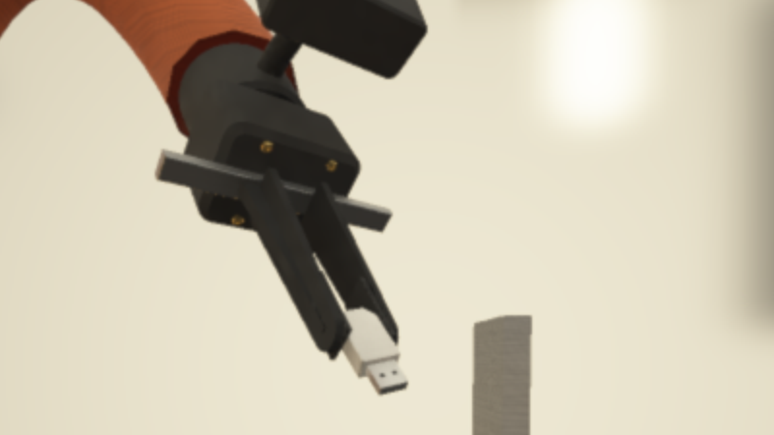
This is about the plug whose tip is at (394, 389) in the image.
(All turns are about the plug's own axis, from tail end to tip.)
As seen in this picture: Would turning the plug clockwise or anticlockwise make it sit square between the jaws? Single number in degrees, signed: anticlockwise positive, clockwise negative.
-16.5
